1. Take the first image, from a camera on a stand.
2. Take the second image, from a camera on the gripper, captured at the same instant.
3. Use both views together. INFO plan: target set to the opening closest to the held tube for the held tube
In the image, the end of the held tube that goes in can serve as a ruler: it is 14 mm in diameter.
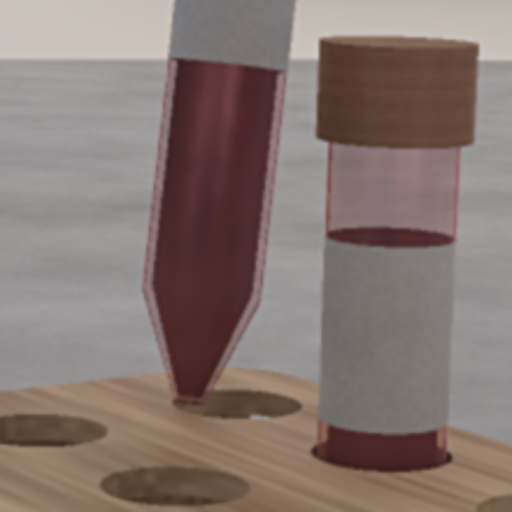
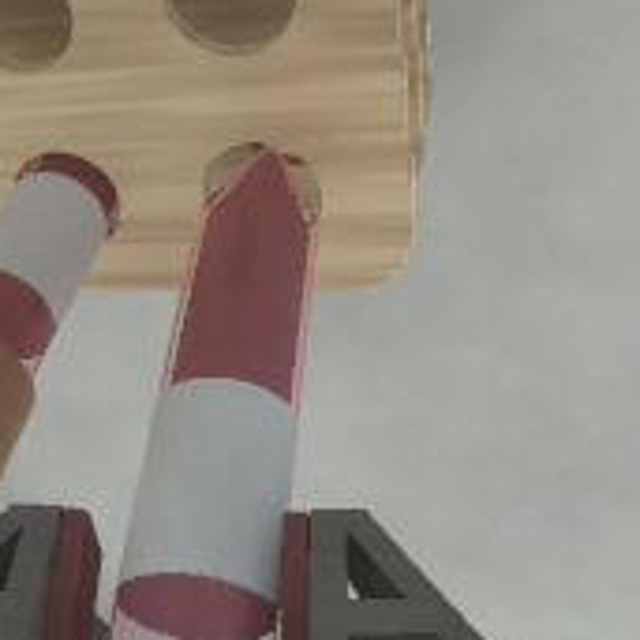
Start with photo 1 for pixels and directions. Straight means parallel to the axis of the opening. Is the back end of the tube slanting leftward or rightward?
It slants rightward.
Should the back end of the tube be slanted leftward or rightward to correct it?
It should be slanted leftward.
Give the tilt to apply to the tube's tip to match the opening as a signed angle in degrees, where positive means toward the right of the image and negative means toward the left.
+5°
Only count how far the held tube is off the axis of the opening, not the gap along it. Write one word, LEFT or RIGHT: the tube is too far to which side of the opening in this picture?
LEFT
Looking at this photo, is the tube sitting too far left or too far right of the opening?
It's sitting too far left.
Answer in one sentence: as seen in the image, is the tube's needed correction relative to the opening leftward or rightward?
Its needed correction is rightward.
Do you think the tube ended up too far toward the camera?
Yes
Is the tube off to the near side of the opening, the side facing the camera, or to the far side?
near
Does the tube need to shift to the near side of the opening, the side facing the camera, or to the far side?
far
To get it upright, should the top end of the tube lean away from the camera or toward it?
toward
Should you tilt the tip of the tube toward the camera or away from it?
away
